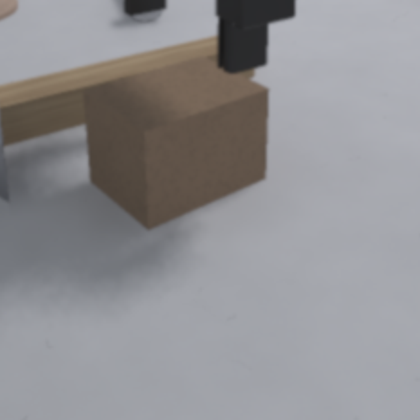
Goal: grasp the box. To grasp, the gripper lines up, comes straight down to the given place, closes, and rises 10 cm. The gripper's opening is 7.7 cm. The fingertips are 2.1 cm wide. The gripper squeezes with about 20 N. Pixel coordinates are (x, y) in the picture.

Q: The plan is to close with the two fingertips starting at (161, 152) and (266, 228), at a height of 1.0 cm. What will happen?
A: A finger hits the box on the way in.
